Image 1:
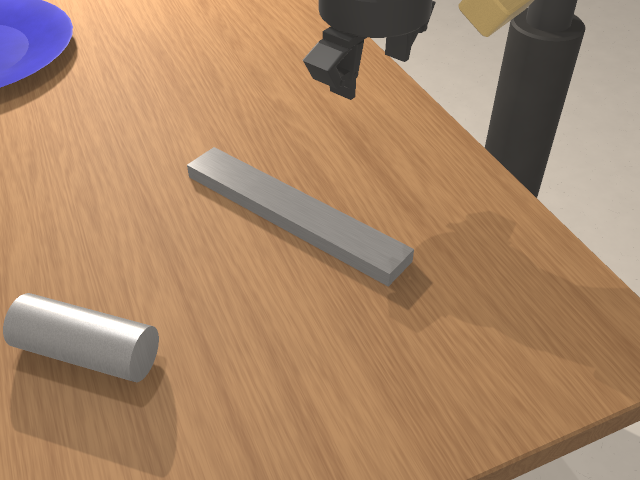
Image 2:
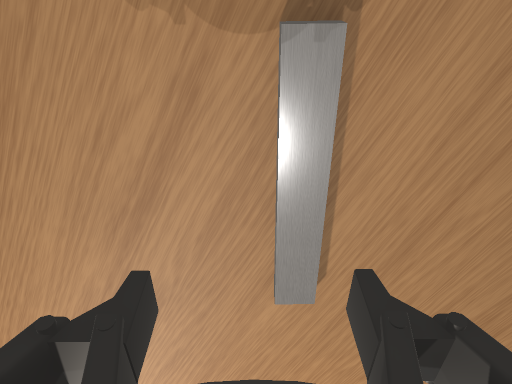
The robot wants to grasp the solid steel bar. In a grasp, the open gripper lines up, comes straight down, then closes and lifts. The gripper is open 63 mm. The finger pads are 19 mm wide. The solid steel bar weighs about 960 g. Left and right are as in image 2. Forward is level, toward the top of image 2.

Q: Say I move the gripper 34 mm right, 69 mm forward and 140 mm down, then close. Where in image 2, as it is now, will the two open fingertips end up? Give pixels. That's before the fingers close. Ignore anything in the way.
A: [256, 13] and [367, 13]

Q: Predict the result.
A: It swings in the fingers, since they grip too far from its center of mass.
